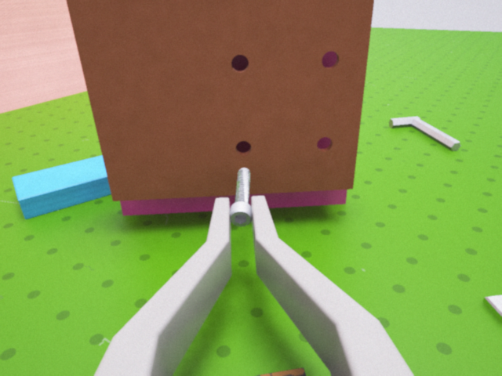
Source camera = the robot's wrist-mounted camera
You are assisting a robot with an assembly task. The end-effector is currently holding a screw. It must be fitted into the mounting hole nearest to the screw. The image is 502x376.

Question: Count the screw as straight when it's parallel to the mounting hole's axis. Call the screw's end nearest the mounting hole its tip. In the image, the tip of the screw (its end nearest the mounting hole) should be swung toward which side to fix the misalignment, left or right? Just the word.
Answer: left
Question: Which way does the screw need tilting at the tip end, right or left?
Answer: Left
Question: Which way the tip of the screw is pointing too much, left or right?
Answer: It points too much to the right.
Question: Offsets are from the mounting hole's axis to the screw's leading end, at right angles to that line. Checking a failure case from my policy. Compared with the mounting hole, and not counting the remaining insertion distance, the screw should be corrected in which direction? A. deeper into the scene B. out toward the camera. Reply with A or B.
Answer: B
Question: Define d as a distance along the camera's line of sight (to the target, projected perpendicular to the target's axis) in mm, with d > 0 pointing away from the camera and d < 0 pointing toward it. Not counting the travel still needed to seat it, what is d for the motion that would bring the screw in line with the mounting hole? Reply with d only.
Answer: -7.3
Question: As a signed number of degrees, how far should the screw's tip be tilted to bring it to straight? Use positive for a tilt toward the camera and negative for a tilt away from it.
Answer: -7°
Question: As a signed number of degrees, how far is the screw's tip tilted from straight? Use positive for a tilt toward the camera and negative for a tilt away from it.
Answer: +7°
